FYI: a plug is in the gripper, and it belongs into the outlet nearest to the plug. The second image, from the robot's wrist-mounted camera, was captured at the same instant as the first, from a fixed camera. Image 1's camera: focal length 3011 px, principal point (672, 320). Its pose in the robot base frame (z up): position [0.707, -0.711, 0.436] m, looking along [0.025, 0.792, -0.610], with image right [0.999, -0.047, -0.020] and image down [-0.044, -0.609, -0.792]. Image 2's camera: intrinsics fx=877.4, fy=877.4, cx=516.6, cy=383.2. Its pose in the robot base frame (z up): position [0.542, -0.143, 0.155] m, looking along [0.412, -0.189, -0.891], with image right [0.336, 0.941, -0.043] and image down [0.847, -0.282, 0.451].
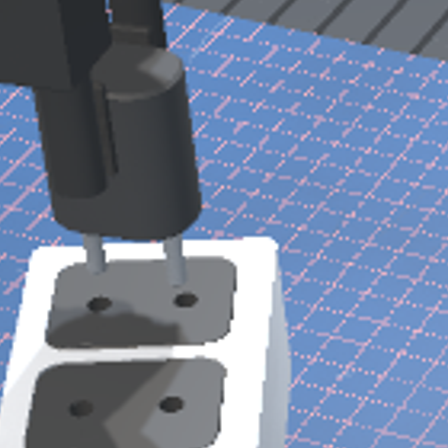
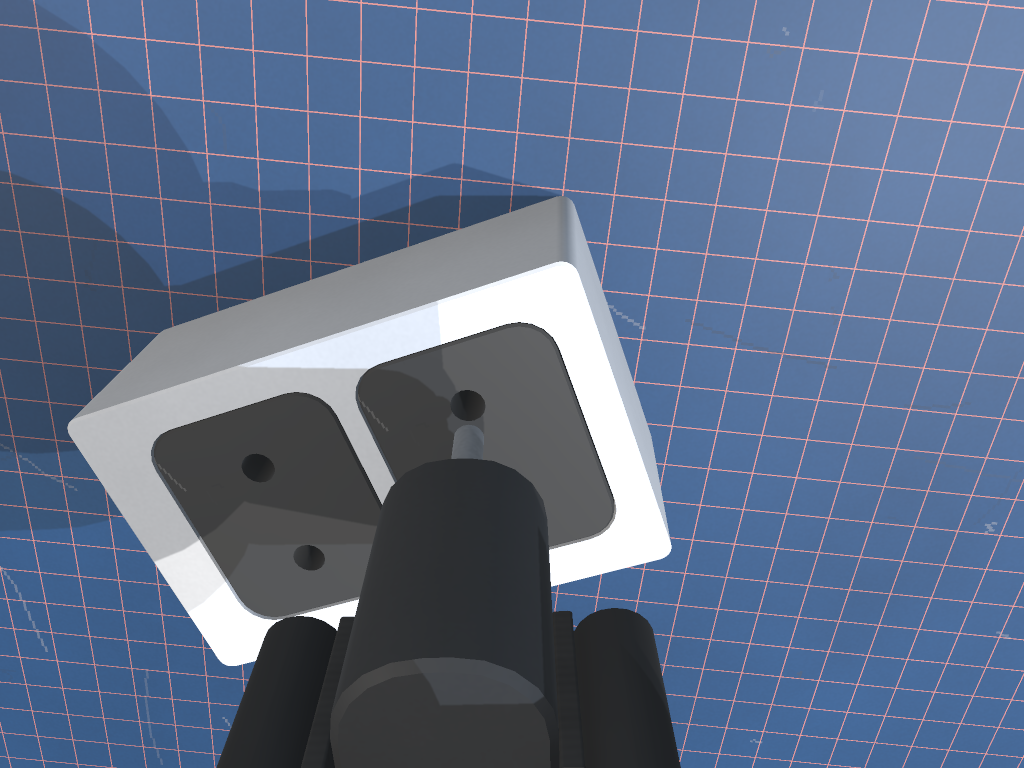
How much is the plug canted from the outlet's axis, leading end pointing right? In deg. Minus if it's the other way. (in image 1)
-1

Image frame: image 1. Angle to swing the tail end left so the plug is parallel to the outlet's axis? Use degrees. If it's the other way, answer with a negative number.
1

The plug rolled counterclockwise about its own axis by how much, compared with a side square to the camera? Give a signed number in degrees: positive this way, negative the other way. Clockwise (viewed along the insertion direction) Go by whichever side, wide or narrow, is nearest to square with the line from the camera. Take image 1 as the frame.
-28

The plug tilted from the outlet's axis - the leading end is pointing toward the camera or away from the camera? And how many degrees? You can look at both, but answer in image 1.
toward, 3 degrees

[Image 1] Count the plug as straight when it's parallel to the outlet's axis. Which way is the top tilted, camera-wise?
Away from the camera.

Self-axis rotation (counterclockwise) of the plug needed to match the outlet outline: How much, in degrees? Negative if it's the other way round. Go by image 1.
18

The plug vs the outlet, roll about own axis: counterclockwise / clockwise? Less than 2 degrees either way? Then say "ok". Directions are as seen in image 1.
clockwise

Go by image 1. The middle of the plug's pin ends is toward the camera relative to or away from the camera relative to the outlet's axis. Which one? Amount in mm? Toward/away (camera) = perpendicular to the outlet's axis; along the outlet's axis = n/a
toward, 2.1 mm
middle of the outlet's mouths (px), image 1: (142, 302)
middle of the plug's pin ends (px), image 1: (137, 276)
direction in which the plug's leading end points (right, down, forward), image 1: [0.02, 0.82, 0.57]
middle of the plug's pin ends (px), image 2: (472, 491)
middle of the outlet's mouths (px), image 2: (489, 455)
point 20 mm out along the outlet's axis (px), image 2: (479, 531)
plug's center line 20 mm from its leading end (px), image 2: (465, 575)
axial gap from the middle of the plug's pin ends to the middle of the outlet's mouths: 8.8 mm
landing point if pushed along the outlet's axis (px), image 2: (477, 460)
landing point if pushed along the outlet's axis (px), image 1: (142, 308)

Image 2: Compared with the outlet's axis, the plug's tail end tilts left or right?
right

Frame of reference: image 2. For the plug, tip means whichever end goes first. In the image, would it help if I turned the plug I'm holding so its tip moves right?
Yes
